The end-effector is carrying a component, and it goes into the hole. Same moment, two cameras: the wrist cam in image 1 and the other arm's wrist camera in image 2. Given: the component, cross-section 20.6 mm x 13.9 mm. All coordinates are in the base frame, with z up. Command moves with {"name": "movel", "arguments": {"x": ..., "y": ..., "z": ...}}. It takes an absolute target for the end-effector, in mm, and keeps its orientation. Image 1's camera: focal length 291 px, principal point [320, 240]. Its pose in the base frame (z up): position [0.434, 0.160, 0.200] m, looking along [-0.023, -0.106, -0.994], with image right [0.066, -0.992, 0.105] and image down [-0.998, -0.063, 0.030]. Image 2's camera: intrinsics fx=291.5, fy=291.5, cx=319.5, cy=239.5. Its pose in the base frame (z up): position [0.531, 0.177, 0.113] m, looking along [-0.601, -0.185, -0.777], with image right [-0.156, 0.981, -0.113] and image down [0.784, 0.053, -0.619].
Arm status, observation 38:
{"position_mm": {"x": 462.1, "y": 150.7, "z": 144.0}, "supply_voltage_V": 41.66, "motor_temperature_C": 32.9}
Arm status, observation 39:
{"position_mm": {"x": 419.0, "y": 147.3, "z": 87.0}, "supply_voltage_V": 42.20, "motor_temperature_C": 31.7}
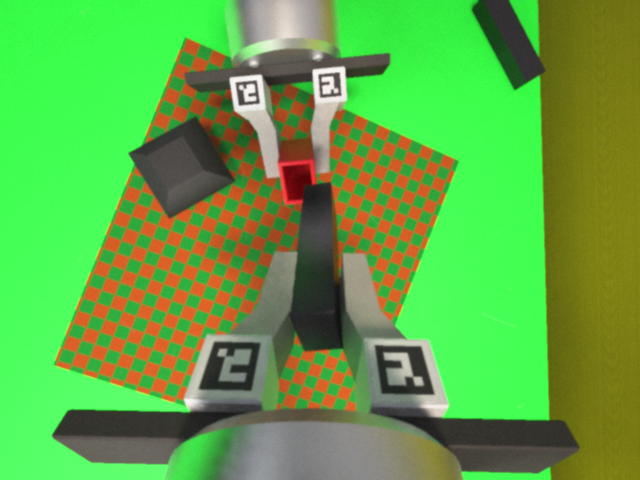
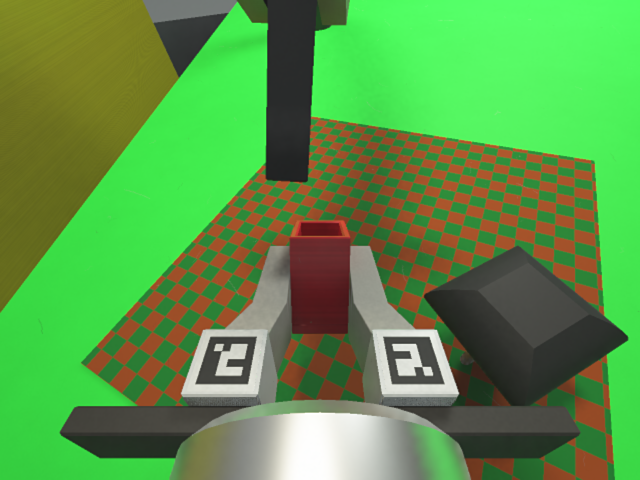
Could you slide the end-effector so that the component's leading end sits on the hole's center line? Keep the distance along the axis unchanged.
{"name": "movel", "arguments": {"x": 418.9, "y": 159.4, "z": 87.0}}

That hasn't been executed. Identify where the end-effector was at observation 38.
{"x": 462.1, "y": 150.7, "z": 144.0}
